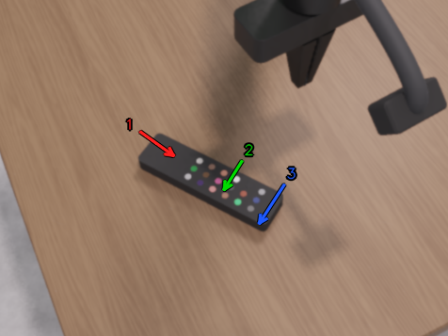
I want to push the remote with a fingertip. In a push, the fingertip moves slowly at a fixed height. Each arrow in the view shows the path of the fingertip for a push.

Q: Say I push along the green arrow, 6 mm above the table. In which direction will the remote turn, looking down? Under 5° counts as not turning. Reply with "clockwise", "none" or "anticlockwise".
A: clockwise
